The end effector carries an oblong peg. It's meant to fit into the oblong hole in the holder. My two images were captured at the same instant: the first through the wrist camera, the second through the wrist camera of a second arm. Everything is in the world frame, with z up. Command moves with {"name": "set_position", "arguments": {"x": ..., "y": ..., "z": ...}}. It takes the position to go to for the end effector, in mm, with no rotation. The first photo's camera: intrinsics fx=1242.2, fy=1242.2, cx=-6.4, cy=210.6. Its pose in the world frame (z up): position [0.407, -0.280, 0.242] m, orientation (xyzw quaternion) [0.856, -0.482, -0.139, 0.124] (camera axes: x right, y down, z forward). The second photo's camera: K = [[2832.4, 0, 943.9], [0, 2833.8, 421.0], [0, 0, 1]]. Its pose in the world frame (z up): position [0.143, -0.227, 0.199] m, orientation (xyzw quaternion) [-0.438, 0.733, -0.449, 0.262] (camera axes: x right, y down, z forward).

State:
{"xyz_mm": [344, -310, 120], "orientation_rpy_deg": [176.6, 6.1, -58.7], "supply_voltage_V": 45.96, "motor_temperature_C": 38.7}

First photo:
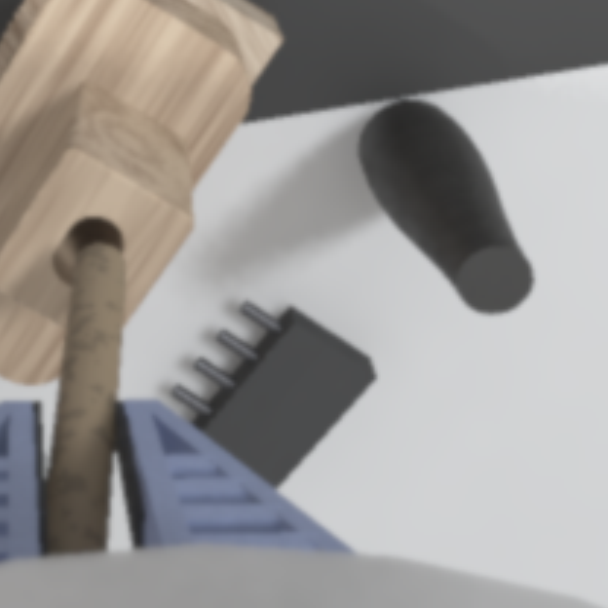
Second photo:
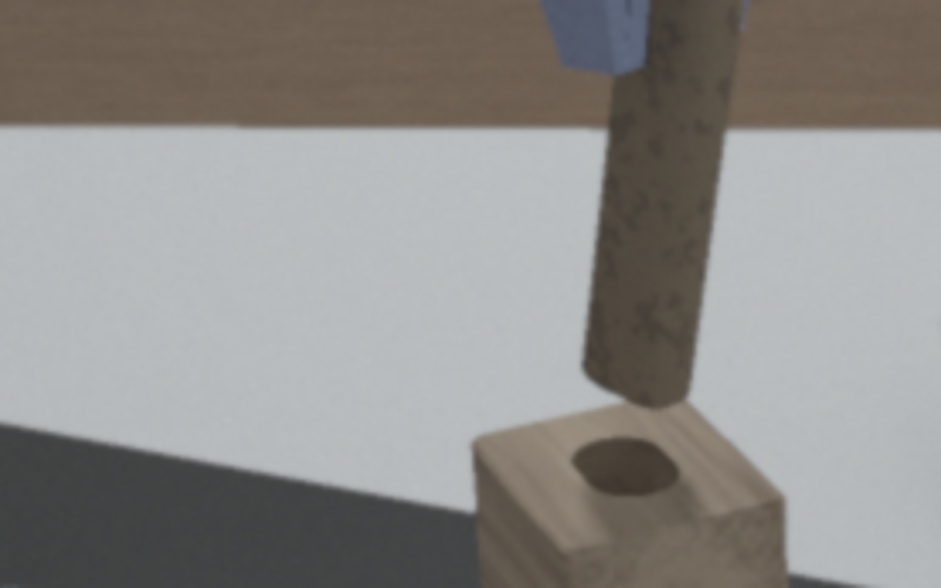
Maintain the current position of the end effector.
{"name": "set_position", "arguments": {"x": 344, "y": -310, "z": 120}}

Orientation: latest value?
[176.6, 6.1, -58.7]

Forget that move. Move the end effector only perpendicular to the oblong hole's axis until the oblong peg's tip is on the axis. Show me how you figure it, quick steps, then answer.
Now at [344, -310, 120]
Move by [-1, 2, 0]
x: 344 - 1 = 343
y: -310 + 2 = -308
z: 120 + 0 = 120
So: {"name": "set_position", "arguments": {"x": 343, "y": -308, "z": 120}}
